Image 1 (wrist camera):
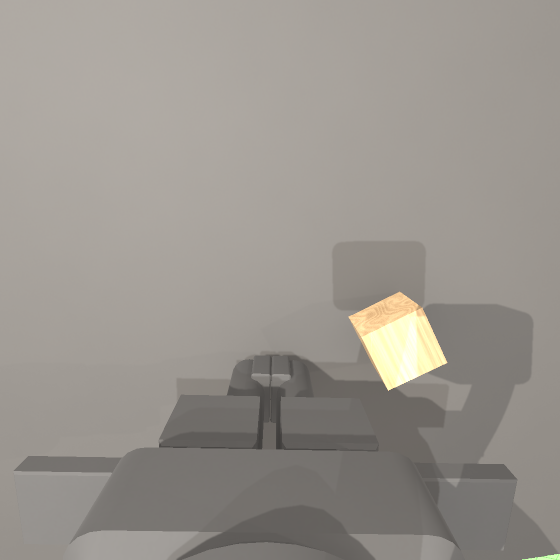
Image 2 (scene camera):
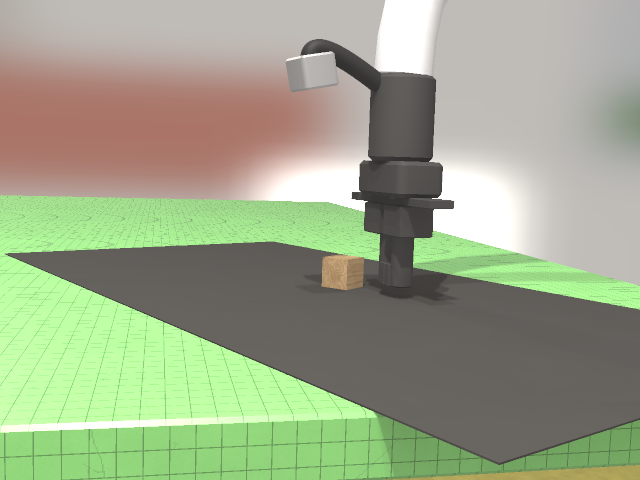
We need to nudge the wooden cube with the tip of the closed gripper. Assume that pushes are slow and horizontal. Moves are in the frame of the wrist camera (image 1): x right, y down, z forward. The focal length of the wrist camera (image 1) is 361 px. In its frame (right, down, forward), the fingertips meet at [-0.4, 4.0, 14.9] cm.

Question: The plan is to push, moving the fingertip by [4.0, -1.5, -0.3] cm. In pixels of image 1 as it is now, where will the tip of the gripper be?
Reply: [370, 342]

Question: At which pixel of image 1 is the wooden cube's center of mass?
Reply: [394, 338]

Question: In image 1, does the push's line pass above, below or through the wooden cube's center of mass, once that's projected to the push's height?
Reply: Through it

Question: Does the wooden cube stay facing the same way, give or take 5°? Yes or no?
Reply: Yes
